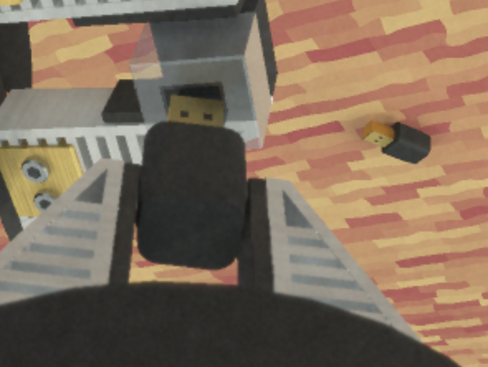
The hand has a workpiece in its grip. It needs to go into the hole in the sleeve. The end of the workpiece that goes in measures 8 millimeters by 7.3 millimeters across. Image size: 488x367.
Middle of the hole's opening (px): [196, 108]
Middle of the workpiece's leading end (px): [193, 117]
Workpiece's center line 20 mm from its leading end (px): [191, 189]
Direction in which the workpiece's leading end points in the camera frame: [0.07, -0.58, 0.81]
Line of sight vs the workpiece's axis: 30°
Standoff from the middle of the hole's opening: 2 mm
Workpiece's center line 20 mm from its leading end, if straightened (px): [169, 200]
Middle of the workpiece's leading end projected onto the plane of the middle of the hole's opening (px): [196, 109]
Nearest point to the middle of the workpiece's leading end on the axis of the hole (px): [193, 117]

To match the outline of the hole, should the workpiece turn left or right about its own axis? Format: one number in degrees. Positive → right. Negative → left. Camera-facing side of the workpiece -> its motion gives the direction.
-18

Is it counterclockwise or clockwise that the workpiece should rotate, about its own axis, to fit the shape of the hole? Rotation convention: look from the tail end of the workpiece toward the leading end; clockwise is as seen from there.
Counterclockwise

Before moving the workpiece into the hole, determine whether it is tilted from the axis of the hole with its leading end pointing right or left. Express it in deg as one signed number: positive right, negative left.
-7

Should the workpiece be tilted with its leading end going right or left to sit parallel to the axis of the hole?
Right

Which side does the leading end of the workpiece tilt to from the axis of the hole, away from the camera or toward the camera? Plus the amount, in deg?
Away, 8°

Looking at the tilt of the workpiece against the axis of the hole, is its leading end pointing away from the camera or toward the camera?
Away

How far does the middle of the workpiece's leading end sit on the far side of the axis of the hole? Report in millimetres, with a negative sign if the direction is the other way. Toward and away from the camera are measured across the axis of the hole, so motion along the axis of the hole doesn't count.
0
